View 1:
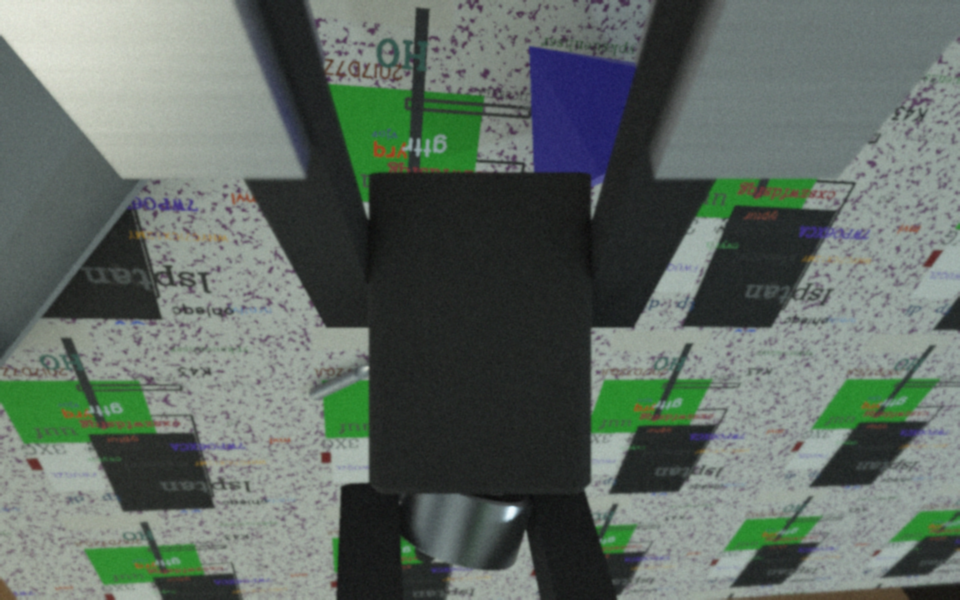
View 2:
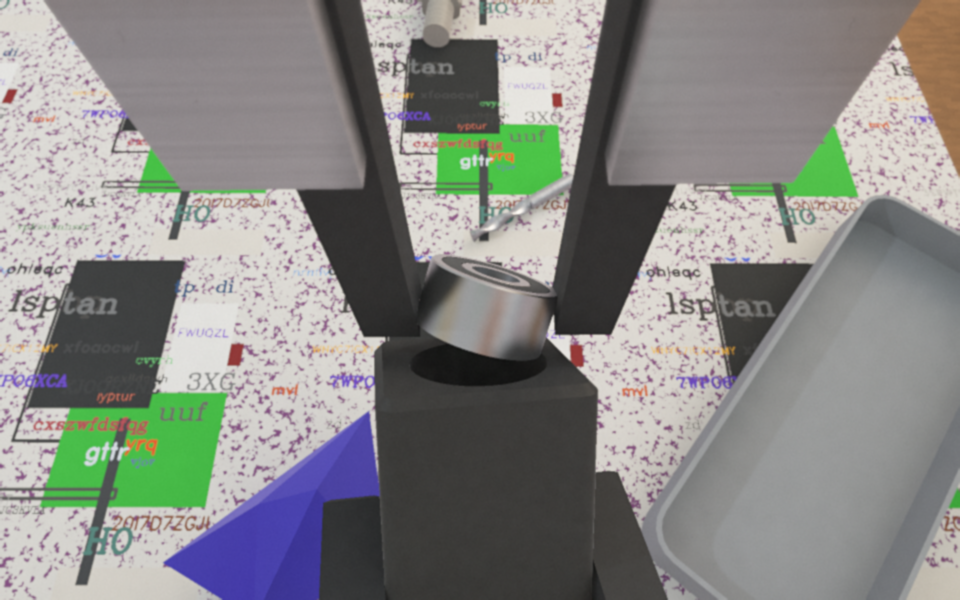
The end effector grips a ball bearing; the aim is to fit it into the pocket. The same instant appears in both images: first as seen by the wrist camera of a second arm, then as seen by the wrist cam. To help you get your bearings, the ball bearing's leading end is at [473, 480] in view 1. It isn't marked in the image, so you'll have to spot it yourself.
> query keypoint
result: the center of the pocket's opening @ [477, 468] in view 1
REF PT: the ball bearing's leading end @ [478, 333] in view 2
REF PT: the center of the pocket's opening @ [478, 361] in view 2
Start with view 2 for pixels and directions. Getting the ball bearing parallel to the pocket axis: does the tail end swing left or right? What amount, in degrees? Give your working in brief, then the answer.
Leading end at [478, 333]
10 mm back along its center line: [492, 286]
If it were straight, that would be at [477, 284]
The difference has a component of 15.1 px right
At about 5.12 px/mm, that's 15.1 / 5.12 = 2.9 mm
Its tail end leans asin(2.9 / 10) = 17° that way, so its leading end points left
Answer: Left, 17°

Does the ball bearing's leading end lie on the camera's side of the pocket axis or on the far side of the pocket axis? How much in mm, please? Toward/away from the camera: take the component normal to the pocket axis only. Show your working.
View 2: leading end at [478, 333], pocket at [478, 361]
View 1: leading end at [473, 480], pocket at [477, 468]
Let g be the gap along the axis, d the offset away from view 2's camera, and s the offset to the right in view 2
s ≈ 0.0 mm
In view 2 it looks 5.4 mm out along the axis: 0.95 g + 0.32 d = 5.4
In view 1 it looks 2.4 mm out along the axis: 0.96 g - 0.27 d + 0.04 s = 2.4
Solving: g = 3.9 mm, d = 5.2 mm
Answer: Far side, 5.2 mm

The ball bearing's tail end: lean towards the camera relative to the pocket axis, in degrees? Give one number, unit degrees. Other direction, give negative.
-1

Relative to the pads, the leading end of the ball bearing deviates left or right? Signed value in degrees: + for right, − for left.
-17
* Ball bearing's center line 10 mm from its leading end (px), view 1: [458, 527]
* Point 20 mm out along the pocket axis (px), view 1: [477, 570]
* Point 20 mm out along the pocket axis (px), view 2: [476, 257]
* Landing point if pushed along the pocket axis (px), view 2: [478, 352]
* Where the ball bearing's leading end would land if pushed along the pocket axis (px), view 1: [473, 461]
